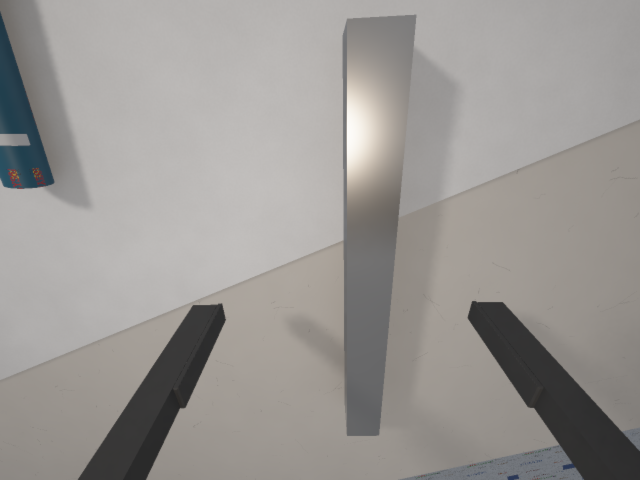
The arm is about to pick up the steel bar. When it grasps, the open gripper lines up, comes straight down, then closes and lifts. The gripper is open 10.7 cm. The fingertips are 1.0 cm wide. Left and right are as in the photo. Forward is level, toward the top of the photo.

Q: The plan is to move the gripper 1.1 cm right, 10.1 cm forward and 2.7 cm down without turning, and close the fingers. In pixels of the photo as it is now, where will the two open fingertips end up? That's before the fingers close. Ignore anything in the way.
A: [237, 47] and [533, 38]

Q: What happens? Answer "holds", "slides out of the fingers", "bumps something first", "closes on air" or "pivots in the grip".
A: pivots in the grip
